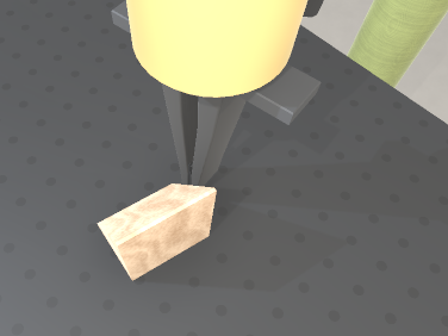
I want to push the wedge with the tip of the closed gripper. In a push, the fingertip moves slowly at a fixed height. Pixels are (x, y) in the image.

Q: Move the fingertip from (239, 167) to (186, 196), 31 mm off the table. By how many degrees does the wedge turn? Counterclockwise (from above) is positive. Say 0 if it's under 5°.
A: 0
